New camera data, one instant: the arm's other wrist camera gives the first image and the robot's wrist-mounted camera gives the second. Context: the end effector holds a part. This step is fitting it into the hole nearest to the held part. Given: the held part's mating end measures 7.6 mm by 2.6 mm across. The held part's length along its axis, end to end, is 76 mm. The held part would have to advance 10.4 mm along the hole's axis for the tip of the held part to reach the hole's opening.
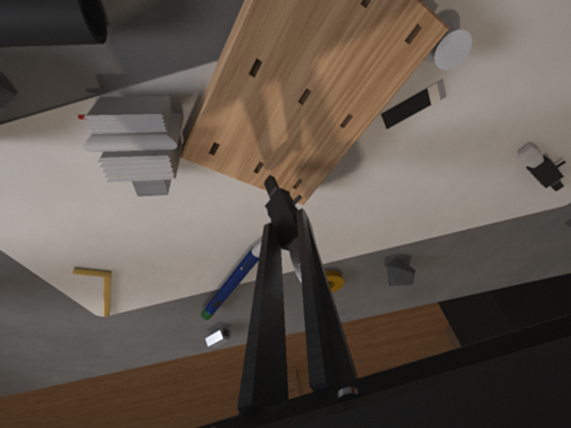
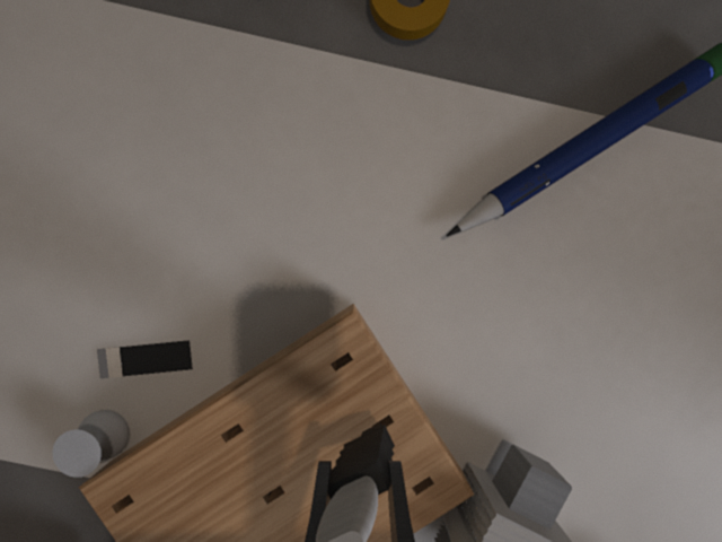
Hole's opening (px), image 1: [259, 167]
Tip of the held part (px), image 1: [268, 178]
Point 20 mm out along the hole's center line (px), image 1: [261, 187]
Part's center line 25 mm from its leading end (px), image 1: [280, 206]
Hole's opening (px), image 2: [382, 424]
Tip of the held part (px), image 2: [373, 428]
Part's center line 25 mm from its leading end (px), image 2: [367, 451]
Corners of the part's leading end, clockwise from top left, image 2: [366, 429], [378, 423], [380, 428], [368, 434]
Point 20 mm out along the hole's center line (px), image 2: [386, 448]
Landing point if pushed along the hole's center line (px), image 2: [372, 417]
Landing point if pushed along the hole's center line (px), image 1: [266, 168]
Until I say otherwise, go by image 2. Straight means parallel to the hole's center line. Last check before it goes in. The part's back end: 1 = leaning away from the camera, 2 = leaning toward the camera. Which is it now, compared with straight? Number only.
2
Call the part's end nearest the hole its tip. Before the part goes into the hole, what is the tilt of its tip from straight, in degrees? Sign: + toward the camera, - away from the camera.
-9.5°
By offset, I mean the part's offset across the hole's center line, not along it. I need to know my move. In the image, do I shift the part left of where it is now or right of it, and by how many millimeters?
Right of it, 4 mm
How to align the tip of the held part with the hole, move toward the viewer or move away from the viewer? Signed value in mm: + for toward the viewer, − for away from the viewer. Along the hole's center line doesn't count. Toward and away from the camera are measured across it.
-3
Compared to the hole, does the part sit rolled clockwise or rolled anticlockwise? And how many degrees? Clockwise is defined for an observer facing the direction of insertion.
6.4 degrees clockwise
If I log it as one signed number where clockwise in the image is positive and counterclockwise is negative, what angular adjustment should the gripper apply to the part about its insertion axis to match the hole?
-6.4°
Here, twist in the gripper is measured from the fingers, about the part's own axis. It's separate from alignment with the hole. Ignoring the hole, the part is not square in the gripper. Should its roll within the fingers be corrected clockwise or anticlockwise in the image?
Clockwise
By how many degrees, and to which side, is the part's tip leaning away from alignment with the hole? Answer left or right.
6.3 degrees, right
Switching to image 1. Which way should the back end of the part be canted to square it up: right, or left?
It should be canted left.
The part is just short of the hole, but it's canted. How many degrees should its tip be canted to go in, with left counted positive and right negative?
-10.3°
